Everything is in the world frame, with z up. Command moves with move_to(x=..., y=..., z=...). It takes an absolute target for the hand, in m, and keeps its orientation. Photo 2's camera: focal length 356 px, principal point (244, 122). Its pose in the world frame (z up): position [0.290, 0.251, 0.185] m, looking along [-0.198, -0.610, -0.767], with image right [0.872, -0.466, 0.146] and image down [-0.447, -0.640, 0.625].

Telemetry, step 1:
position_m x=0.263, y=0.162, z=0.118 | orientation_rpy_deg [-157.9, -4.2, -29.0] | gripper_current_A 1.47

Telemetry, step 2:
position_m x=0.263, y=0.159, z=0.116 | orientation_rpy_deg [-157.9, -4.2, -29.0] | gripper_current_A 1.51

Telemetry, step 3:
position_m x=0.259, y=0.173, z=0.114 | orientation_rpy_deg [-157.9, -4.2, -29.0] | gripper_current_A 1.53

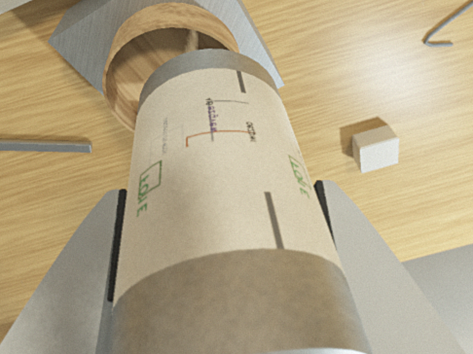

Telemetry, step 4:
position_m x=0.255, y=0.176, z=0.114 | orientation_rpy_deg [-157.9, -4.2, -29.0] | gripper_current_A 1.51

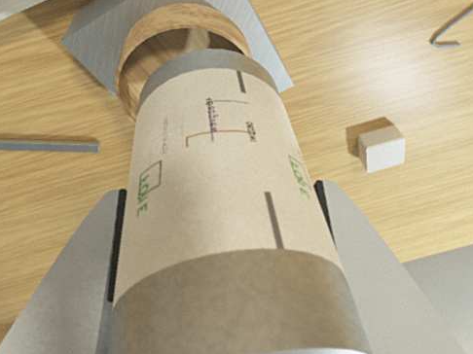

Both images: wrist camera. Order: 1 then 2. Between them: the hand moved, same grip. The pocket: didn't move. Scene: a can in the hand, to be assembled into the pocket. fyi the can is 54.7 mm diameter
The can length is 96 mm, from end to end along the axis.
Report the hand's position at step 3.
x=0.259, y=0.173, z=0.114

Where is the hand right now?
x=0.255, y=0.176, z=0.114

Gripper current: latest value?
1.51 A
